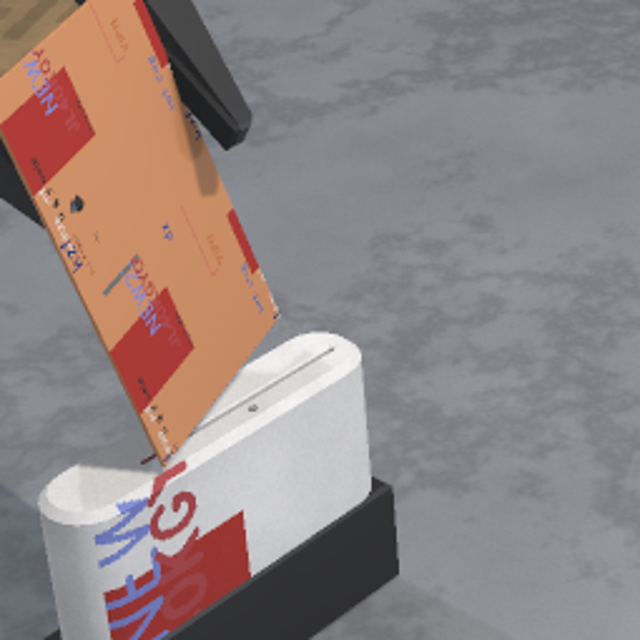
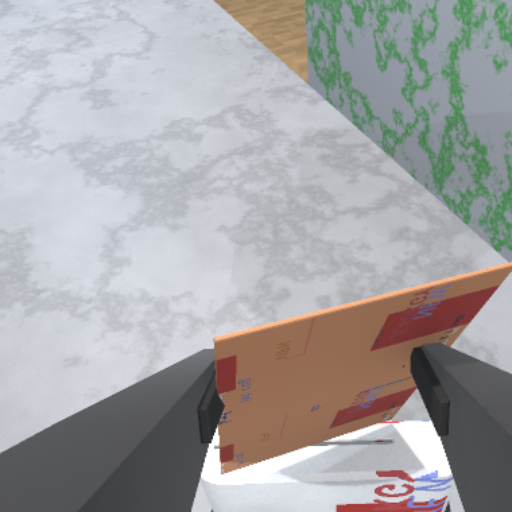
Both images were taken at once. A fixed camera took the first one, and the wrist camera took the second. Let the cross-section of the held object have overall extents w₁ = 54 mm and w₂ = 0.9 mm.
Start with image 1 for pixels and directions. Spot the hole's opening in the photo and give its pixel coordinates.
(240, 402)

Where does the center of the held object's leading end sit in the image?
(224, 388)

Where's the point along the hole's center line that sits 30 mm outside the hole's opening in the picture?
(226, 281)

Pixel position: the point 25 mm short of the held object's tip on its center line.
(178, 290)

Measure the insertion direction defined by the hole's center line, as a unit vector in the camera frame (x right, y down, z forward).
[0.00, 0.87, 0.50]

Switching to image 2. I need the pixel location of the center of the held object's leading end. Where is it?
(310, 444)

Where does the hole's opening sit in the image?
(303, 443)

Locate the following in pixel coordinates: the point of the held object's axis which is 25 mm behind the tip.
(322, 417)

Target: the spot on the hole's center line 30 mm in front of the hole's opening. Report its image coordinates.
(298, 387)

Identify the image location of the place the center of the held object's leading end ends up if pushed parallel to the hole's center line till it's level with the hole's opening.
(310, 450)

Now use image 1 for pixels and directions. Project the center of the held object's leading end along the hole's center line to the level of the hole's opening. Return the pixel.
(225, 402)

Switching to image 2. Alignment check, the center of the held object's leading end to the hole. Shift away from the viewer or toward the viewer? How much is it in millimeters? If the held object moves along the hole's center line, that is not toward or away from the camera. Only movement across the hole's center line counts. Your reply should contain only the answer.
2.5 mm away

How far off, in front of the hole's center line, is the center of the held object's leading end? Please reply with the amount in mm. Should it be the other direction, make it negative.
2.5

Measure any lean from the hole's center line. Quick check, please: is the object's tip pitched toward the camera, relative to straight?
No

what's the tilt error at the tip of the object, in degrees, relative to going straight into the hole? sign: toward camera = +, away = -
-14°

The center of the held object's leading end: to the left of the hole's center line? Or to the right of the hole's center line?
Right

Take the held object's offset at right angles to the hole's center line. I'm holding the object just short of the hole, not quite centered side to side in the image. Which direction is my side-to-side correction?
Leftward.

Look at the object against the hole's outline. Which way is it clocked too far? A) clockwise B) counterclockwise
B

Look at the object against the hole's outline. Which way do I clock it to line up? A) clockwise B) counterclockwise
A

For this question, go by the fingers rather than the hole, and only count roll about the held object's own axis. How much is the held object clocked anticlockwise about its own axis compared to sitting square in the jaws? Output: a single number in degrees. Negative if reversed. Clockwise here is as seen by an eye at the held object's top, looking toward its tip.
19
